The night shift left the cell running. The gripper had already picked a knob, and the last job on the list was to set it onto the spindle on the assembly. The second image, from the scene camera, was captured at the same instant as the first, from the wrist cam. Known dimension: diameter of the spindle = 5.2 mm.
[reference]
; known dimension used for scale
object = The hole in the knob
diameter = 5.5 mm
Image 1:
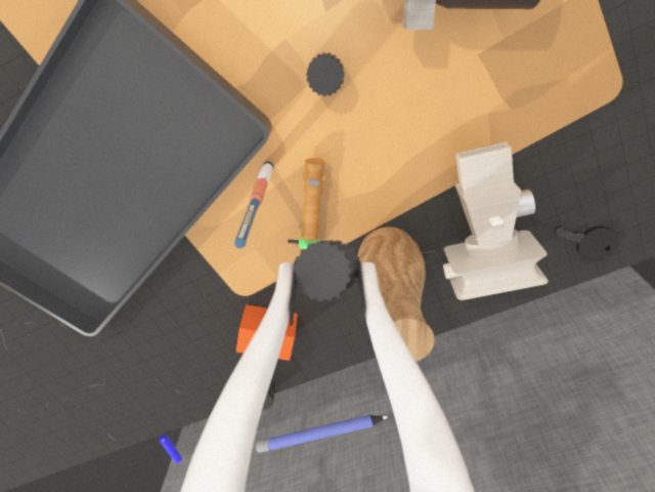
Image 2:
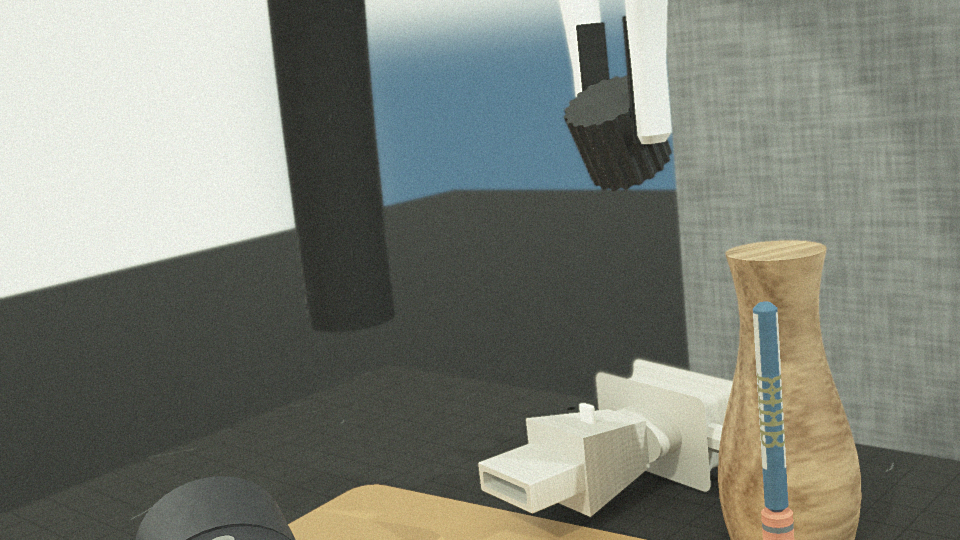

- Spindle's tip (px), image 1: [239, 244]
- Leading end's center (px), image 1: [334, 267]
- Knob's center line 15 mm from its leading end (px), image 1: [324, 270]
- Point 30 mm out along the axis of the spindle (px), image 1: [226, 281]
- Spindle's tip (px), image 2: [764, 303]
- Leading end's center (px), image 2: [631, 164]
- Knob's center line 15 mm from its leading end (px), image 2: [610, 114]
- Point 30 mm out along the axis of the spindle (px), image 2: [756, 165]
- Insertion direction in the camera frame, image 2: [0.11, 0.97, 0.20]
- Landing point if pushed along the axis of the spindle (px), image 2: [640, 278]
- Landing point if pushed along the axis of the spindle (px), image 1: [334, 232]
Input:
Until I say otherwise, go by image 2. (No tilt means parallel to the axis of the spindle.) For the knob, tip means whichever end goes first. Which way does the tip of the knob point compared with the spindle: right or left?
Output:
Right
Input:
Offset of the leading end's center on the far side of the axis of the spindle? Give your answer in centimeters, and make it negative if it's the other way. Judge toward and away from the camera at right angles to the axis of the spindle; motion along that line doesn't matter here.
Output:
3.25
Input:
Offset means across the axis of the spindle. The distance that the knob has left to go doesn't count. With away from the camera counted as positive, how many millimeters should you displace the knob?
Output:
-32.5 mm
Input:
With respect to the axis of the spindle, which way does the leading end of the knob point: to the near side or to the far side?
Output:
Far side
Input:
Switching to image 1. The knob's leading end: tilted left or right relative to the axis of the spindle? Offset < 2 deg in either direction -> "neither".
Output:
Right
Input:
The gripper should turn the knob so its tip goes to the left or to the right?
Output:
So the tip goes to the left.
